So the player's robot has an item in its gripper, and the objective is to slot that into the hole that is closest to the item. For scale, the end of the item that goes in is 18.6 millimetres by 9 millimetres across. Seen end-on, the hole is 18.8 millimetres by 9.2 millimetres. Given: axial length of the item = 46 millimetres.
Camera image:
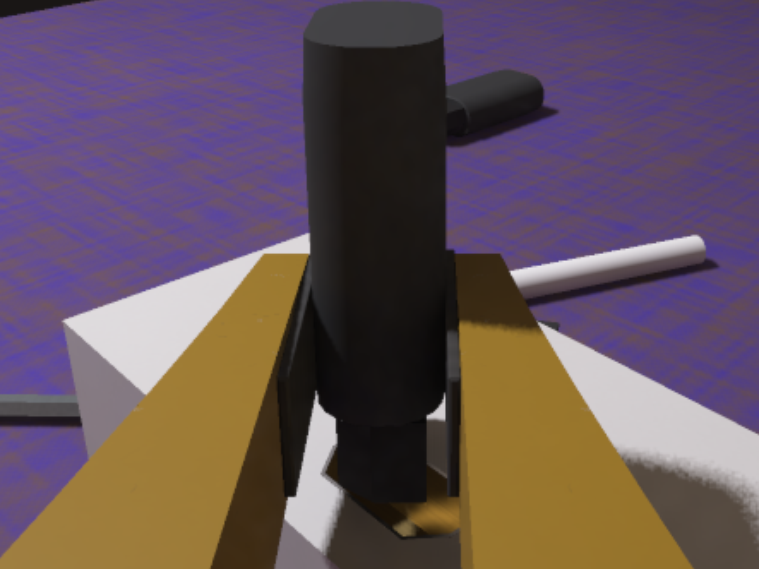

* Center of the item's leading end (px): (385, 449)
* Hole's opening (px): (396, 484)
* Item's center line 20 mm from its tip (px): (381, 282)
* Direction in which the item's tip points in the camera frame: [0.00, 0.92, 0.39]
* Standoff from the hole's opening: 2 mm
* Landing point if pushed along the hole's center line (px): (385, 466)

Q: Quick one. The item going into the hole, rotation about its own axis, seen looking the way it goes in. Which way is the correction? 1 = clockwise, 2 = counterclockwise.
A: 2

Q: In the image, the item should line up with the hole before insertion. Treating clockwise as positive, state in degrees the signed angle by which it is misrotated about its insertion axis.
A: +41°

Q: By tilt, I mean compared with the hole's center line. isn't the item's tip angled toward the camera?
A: yes

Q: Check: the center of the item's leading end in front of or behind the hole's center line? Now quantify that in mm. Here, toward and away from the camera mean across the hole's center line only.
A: 3 mm behind

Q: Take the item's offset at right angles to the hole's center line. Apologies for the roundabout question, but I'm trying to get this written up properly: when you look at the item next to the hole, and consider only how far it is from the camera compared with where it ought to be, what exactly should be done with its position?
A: Move it closer to the camera

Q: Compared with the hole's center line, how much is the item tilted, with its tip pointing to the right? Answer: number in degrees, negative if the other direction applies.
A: -1

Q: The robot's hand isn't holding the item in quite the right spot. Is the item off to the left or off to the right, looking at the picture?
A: It's off to the left.

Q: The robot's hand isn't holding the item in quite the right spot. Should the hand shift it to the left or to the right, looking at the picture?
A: It should shift it to the right.
